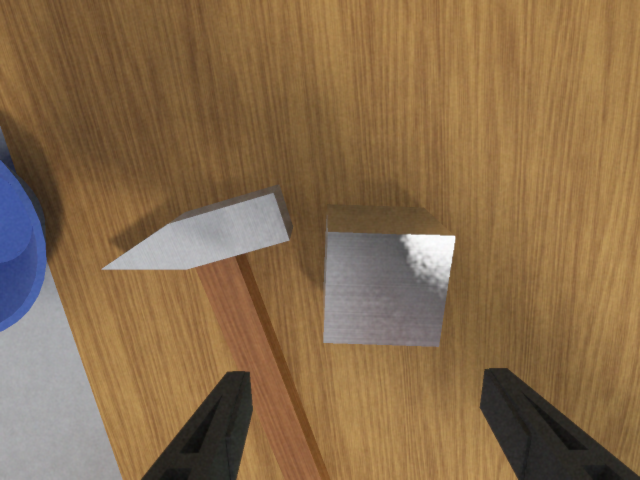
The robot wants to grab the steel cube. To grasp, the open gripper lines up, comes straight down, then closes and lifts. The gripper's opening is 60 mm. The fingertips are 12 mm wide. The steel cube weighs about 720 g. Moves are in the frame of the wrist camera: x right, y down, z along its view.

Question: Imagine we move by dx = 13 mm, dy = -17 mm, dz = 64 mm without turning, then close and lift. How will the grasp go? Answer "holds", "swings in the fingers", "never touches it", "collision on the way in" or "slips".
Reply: holds

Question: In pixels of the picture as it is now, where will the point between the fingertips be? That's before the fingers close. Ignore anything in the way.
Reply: (379, 292)

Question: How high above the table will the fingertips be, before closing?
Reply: 27 mm

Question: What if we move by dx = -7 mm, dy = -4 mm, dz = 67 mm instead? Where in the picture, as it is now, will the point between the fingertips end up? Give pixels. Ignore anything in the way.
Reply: (330, 320)

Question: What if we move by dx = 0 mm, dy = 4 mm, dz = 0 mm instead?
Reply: (366, 406)
